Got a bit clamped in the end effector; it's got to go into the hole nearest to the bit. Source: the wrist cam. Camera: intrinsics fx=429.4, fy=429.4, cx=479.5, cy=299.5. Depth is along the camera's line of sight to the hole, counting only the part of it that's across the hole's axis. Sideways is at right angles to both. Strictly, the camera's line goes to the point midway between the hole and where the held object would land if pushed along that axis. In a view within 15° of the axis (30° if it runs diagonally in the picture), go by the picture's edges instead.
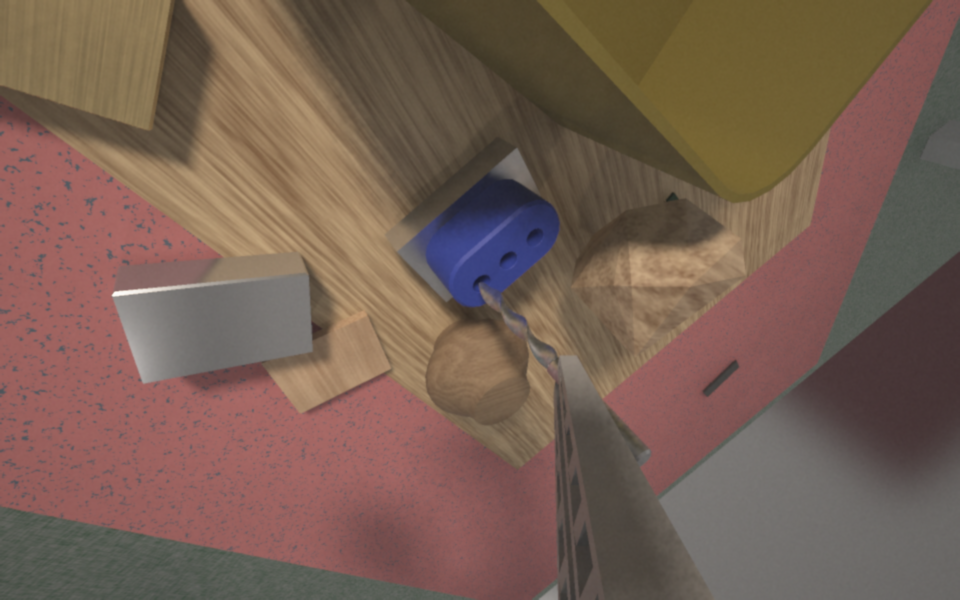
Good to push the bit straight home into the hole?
Yes. It's lined up and straight, so push it straight in.
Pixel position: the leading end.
[484, 286]
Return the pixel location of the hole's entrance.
[482, 283]
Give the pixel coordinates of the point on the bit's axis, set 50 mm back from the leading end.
[583, 396]
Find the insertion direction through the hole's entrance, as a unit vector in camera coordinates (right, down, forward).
[-0.48, -0.55, 0.69]
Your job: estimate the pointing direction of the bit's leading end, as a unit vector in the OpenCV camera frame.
[-0.48, -0.55, 0.69]
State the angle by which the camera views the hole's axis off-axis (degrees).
45.2 deg
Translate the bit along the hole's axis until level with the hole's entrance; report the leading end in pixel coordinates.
[481, 284]
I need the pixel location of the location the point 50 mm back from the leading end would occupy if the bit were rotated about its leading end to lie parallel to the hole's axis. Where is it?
[583, 396]
